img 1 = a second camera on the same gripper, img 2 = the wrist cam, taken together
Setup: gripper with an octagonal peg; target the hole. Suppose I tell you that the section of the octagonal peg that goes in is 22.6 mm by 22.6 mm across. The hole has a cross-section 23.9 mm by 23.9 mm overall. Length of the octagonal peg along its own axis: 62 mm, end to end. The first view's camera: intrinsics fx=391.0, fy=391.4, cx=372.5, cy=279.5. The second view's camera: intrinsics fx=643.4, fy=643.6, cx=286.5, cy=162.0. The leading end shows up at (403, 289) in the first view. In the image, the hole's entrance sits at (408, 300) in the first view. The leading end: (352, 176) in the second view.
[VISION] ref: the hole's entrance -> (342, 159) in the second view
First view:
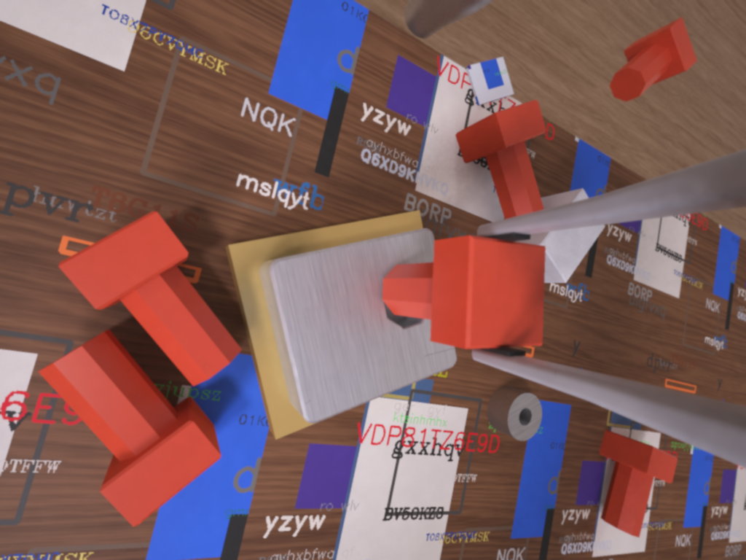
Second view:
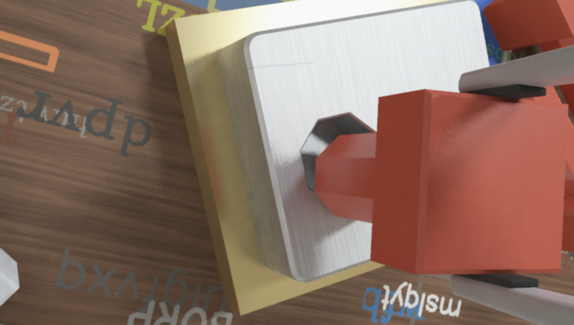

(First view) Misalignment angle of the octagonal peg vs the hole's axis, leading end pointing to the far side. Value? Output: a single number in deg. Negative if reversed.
-2
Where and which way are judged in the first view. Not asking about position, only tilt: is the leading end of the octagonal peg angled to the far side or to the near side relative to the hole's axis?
Near side
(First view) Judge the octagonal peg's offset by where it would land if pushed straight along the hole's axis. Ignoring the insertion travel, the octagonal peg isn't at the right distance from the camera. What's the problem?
It's too close to the camera.
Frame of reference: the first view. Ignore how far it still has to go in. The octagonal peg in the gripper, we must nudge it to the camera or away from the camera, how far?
Away from the camera, 3 mm.
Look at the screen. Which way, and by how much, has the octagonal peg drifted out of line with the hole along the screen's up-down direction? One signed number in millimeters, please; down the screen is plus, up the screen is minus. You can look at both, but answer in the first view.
-5 mm
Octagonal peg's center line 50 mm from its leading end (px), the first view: (483, 292)
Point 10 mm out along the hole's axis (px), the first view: (419, 301)
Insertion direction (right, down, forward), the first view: [-0.44, 0.00, 0.90]
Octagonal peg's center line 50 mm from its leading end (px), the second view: (461, 183)
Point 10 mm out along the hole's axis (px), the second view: (360, 159)
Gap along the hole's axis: 1 mm
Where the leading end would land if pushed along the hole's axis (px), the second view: (350, 176)
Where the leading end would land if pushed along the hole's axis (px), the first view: (403, 289)
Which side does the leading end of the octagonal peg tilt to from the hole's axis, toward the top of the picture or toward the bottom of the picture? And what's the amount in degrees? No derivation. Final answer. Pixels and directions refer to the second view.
0°
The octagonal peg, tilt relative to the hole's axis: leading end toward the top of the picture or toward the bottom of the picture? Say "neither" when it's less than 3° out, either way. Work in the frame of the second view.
neither
